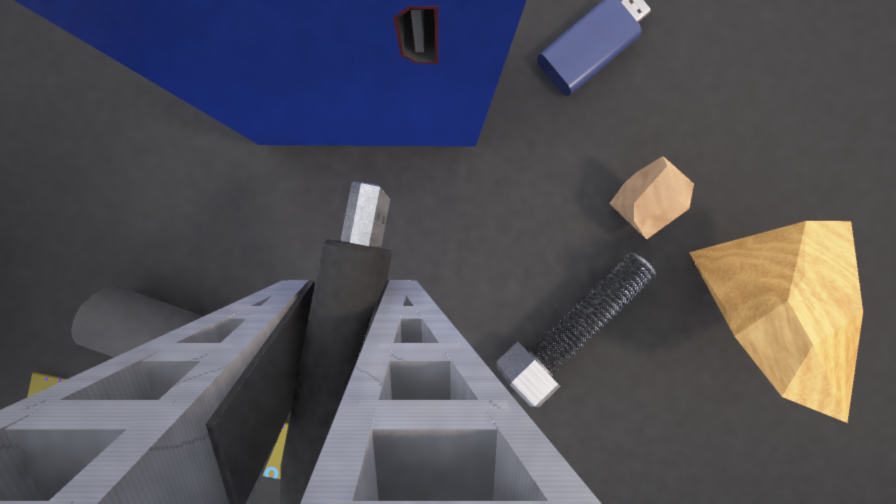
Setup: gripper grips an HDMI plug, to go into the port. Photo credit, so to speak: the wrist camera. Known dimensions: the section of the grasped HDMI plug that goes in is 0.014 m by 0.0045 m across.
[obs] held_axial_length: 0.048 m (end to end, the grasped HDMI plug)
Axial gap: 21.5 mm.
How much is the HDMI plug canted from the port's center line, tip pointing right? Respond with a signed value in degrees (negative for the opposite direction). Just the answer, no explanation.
10.7

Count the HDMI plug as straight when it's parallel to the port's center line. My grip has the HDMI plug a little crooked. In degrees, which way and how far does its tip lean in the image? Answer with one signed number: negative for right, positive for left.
-10.7°

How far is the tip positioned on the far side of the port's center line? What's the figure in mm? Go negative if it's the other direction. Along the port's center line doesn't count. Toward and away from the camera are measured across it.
6

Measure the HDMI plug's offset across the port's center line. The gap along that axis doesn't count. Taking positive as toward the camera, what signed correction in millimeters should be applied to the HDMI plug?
+6 mm

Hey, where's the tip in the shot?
(372, 189)

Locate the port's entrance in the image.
(418, 38)

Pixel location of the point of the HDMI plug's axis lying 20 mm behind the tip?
(348, 313)

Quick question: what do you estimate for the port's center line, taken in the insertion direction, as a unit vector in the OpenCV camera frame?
[0.00, -1.00, 0.00]

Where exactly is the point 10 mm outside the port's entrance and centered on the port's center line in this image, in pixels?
(418, 106)

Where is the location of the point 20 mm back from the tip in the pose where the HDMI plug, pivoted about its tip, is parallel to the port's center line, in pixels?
(372, 315)

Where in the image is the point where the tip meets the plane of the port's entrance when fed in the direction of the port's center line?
(371, 54)
